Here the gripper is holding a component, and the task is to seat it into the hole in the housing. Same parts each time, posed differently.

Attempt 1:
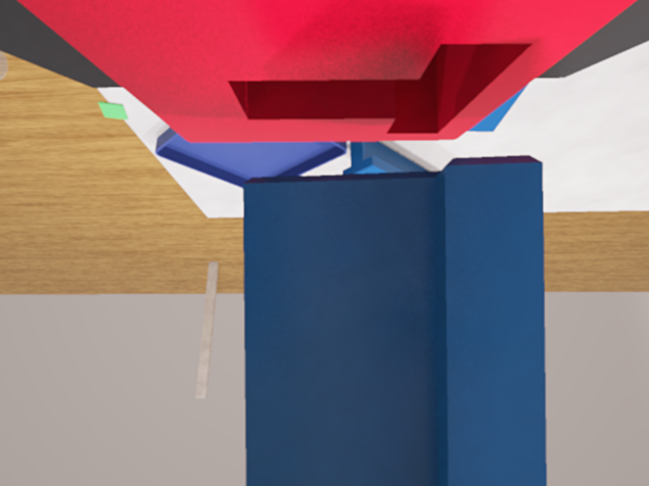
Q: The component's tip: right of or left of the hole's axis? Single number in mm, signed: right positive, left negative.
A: 2.7
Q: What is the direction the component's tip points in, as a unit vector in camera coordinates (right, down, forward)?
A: [-0.01, -1.00, 0.00]

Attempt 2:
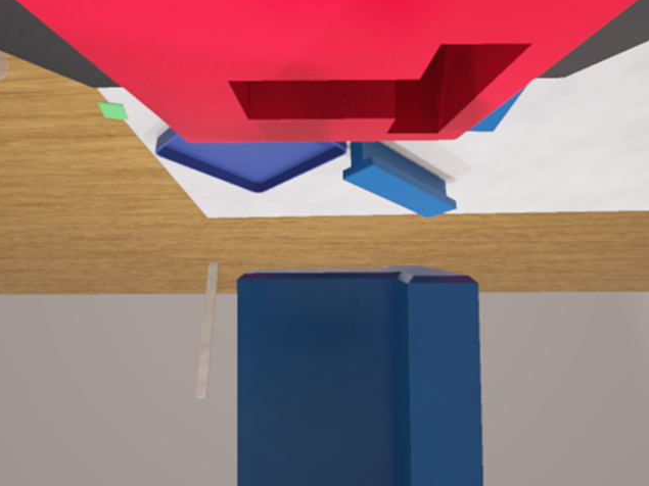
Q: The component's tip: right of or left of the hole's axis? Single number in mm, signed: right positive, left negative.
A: -2.4
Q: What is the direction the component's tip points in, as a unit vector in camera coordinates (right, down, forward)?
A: [-0.01, -1.00, 0.04]

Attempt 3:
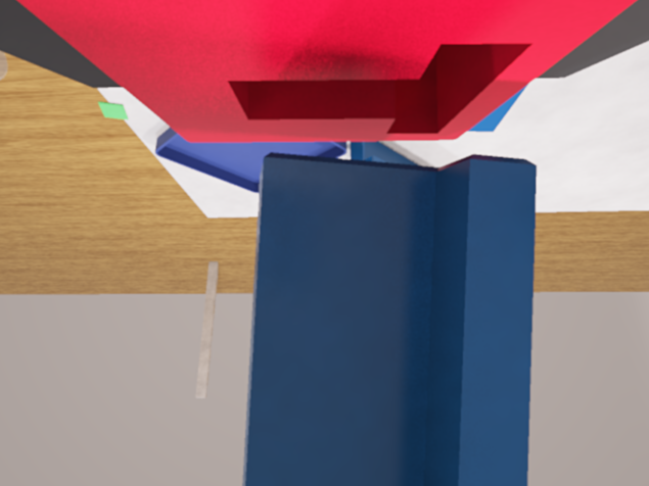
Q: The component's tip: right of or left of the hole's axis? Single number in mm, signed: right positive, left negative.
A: 2.1
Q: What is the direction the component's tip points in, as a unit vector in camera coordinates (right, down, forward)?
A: [0.05, -1.00, 0.04]

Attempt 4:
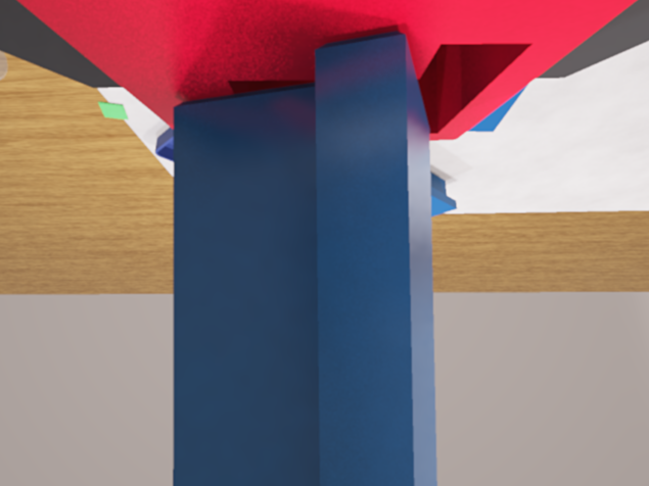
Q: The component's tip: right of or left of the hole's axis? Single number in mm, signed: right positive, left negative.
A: -8.7
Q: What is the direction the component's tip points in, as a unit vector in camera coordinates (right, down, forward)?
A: [-0.01, -1.00, 0.04]

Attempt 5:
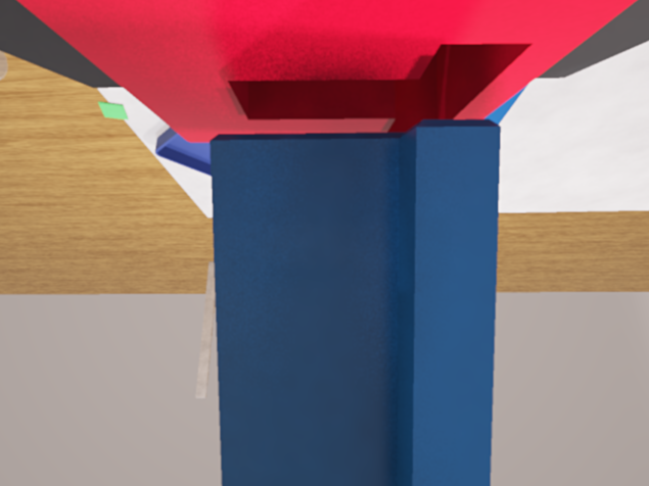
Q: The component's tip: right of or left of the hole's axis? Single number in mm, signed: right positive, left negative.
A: -3.2
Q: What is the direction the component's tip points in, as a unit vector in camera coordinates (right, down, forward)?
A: [-0.01, -1.00, -0.09]
